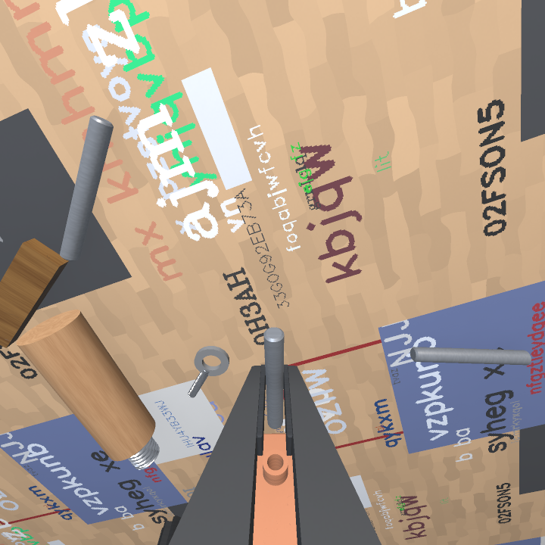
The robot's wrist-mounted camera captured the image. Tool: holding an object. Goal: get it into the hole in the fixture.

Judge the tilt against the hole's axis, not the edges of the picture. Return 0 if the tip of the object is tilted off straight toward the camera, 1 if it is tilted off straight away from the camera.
1
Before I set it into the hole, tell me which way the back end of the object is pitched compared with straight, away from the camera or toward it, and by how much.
Toward the camera by 9°
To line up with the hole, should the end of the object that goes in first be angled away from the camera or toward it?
toward
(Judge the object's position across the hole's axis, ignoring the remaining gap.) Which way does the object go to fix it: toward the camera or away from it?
Toward the camera, 3.5 mm.
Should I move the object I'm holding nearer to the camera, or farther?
I should move it nearer.
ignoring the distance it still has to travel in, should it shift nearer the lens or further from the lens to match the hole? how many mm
nearer the lens, 3.5 mm
